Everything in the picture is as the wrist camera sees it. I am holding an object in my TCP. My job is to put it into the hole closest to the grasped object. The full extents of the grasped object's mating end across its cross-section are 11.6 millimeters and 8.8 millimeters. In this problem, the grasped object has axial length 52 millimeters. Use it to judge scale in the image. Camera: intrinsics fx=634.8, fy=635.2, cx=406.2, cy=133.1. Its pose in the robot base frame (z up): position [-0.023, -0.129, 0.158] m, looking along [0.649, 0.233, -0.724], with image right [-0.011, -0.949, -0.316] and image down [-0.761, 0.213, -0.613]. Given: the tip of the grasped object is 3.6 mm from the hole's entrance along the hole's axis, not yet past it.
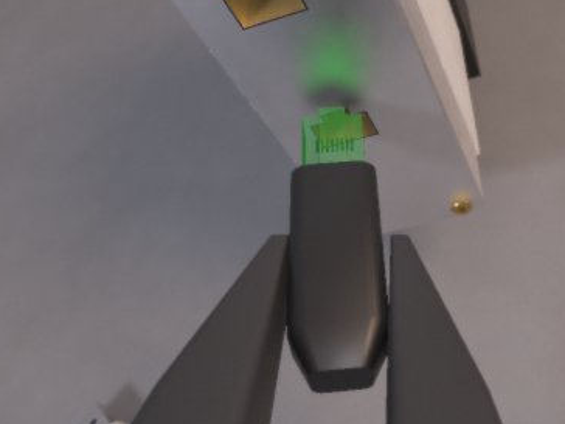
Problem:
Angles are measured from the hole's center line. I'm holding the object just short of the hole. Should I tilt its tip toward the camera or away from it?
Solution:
Toward the camera.
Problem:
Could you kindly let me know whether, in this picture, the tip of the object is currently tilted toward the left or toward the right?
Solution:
The tip is tilted toward the left.
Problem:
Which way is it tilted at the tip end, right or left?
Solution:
left
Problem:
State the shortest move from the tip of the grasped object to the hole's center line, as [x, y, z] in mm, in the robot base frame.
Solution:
[0.0, -0.1, -5.8]
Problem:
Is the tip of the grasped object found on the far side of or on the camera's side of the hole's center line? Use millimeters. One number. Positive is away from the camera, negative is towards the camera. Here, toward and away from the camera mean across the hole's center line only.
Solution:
-5.3
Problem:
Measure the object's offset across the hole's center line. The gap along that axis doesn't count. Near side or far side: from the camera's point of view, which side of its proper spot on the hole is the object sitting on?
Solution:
Near side
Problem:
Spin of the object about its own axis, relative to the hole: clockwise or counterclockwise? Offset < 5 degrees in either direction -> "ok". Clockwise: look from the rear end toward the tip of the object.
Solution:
Clockwise
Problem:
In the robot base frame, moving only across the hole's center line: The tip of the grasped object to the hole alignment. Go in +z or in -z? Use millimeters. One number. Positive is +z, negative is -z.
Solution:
-5.8
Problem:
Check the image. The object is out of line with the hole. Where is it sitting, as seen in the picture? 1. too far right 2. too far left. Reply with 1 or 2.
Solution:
2
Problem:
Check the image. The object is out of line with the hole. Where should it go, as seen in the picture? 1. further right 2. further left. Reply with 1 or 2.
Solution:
1
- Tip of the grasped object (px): [333, 125]
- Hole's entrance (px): [344, 130]
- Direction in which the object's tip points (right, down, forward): [-0.10, -0.73, 0.68]
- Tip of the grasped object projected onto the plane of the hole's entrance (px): [333, 112]
